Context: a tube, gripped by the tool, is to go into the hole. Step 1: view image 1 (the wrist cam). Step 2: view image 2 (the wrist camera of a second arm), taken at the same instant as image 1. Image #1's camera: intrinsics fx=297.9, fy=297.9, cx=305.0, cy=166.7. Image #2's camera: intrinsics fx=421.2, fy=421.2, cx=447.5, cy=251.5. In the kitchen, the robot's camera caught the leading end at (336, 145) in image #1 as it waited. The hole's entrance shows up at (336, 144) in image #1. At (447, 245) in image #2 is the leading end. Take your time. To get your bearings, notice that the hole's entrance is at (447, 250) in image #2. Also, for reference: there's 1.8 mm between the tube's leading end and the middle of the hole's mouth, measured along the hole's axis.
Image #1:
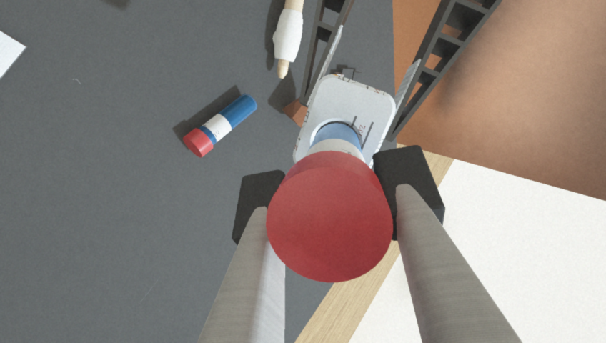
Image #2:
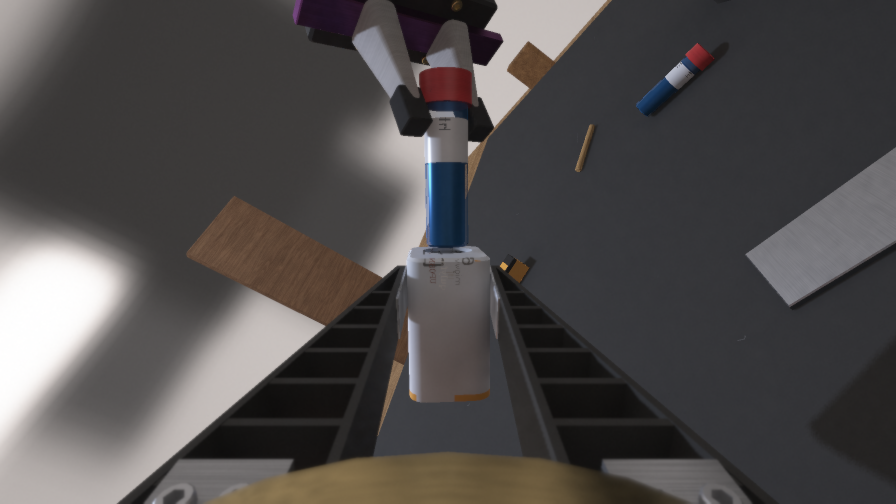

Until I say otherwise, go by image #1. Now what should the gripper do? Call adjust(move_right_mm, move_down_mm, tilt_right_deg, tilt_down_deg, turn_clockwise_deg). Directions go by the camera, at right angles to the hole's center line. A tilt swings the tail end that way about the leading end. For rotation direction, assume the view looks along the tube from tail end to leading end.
adjust(0.0, -0.1, 0, 0, 0)
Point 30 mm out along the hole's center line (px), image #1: (334, 164)
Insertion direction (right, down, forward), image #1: [0.12, -0.27, 0.96]
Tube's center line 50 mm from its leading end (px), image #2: (446, 119)
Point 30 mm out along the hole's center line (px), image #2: (446, 175)
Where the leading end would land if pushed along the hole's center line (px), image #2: (447, 250)
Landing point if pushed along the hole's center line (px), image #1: (336, 144)
